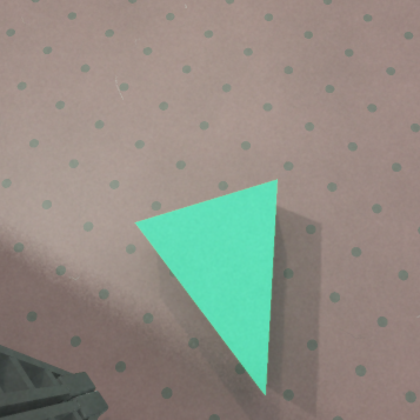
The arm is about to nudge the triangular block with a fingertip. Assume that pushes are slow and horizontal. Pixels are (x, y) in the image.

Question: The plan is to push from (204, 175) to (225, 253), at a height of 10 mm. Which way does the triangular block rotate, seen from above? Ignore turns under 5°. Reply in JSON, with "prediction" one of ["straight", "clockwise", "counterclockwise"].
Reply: {"prediction": "straight"}
